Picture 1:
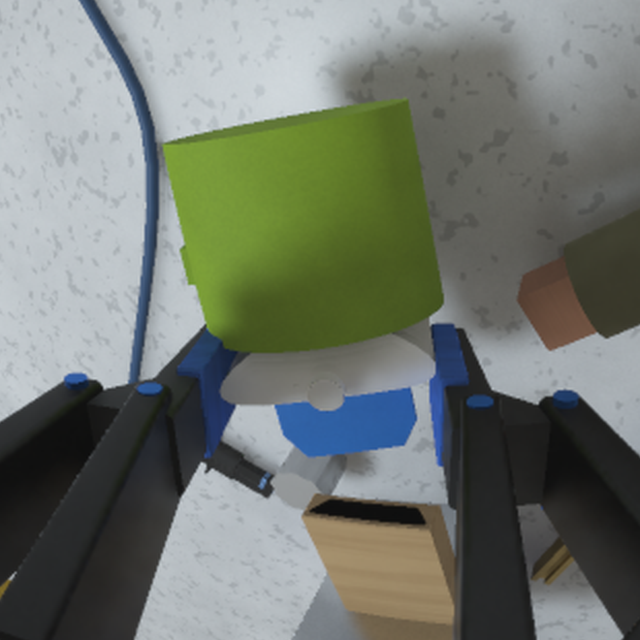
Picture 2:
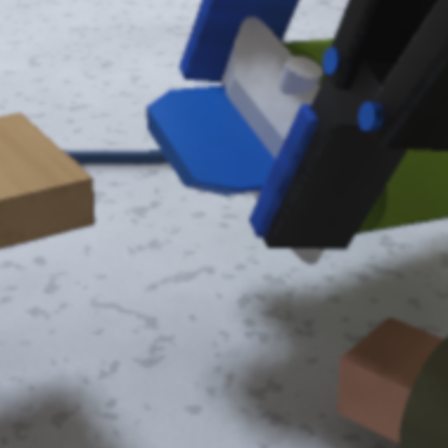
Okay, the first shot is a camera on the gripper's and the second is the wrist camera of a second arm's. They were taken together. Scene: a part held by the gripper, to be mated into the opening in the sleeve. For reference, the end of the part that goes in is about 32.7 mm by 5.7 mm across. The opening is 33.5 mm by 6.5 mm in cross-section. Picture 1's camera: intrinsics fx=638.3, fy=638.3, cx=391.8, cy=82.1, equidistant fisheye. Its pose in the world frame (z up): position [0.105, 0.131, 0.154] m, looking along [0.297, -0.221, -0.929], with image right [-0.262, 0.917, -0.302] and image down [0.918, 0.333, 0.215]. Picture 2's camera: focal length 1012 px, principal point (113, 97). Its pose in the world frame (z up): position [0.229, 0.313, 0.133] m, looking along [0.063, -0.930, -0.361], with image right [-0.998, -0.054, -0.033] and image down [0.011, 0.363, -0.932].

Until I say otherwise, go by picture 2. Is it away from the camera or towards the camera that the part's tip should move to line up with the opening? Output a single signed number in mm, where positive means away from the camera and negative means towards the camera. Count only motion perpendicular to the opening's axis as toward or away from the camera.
1.4
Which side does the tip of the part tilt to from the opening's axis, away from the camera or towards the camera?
Towards
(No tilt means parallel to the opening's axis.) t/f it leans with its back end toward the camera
false
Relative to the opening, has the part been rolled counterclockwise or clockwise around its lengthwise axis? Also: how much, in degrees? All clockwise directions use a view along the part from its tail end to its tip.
Counterclockwise, 19.5 deg
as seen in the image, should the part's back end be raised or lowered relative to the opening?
it should be raised.
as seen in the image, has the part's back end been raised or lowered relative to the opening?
it's been lowered.
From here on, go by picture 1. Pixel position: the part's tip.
(356, 447)
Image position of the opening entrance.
(368, 511)
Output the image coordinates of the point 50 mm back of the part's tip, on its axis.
(312, 264)
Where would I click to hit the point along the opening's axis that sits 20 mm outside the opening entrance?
(350, 461)
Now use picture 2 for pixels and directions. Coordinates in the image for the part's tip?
(167, 150)
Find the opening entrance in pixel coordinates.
(56, 164)
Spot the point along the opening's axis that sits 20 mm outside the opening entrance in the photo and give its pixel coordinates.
(146, 143)
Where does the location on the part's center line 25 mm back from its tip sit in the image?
(268, 138)
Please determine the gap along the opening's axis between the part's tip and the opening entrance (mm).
23.8 mm
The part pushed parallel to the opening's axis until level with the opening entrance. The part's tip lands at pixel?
(61, 174)
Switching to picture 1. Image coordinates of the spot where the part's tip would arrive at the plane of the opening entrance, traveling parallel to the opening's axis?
(378, 508)
